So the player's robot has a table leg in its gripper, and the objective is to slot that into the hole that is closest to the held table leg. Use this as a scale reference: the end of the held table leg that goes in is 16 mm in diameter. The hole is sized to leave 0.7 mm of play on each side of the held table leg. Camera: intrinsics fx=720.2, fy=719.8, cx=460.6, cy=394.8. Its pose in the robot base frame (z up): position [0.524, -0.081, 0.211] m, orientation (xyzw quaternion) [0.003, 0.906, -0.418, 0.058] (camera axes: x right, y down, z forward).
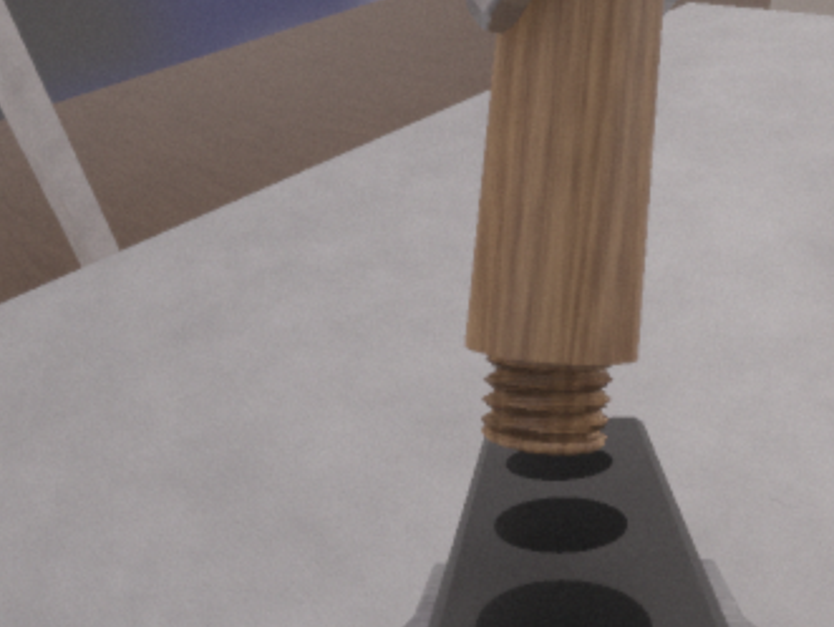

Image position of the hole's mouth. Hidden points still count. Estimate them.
(559, 522)
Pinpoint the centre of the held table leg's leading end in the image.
(542, 438)
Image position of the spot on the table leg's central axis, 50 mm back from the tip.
(580, 7)
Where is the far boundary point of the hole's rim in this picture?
(558, 497)
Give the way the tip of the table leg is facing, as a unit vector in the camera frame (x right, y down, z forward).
[-0.06, 0.98, 0.18]
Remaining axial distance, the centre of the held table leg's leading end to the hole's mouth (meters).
0.0121 m
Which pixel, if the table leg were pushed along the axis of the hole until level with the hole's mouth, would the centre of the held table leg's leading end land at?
(547, 527)
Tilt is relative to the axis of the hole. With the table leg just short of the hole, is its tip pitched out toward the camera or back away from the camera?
Out toward the camera
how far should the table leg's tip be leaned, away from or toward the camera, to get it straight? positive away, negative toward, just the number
+4°
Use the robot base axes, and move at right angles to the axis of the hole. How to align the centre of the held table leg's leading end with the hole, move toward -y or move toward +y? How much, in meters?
-y, 0.0013 m
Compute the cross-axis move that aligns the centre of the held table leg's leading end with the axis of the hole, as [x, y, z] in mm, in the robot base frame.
[-1.7, -1.3, -0.6]
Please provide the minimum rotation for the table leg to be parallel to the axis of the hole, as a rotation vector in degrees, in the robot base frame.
[-4, 7, 3]
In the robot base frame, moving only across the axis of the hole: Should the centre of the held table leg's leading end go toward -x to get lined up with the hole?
yes
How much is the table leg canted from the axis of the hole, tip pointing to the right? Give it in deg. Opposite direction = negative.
-8
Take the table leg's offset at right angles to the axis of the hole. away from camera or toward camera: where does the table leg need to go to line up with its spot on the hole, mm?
away from camera, 1.5 mm
